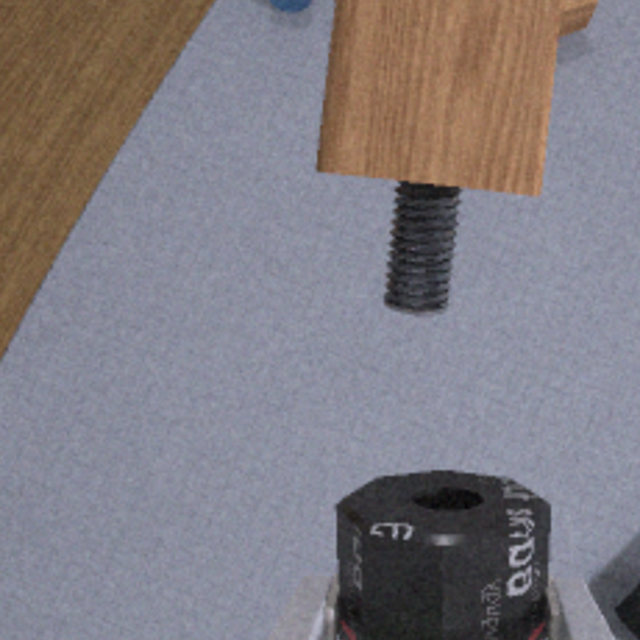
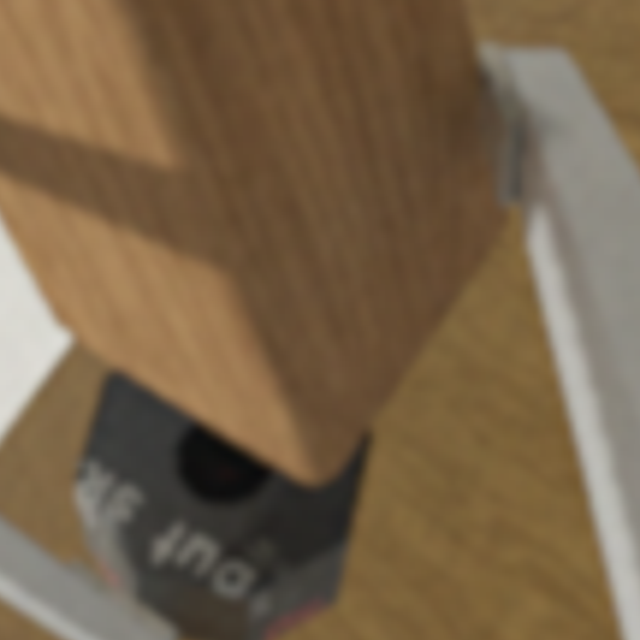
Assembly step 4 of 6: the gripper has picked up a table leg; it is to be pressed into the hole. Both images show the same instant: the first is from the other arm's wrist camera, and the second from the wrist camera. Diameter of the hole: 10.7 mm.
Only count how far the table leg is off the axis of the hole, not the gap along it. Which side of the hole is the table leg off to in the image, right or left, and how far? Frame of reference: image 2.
Right, 8.2 mm

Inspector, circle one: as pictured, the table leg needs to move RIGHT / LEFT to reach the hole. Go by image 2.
Left

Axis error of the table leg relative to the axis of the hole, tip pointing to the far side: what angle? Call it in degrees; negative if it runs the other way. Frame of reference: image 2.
+1

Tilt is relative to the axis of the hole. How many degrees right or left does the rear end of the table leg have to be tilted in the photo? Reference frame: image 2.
11° right.

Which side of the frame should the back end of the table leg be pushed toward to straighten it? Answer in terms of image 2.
Right
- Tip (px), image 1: (415, 306)
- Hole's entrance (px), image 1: (447, 498)
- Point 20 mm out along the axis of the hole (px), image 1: (449, 366)
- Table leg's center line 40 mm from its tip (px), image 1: (445, 35)
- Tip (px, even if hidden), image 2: (313, 357)
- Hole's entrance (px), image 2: (224, 459)
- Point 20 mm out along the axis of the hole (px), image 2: (225, 390)
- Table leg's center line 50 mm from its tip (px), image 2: (216, 98)
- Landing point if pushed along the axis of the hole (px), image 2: (302, 457)
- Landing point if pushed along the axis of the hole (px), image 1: (415, 484)

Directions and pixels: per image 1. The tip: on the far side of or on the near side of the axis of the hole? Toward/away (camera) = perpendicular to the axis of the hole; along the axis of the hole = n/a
Far side

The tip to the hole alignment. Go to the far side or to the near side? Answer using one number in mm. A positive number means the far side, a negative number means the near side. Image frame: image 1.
-6.6

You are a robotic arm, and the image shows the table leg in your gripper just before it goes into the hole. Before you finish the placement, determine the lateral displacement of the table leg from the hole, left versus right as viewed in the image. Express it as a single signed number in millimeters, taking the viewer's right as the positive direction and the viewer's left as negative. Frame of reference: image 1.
-4.9 mm
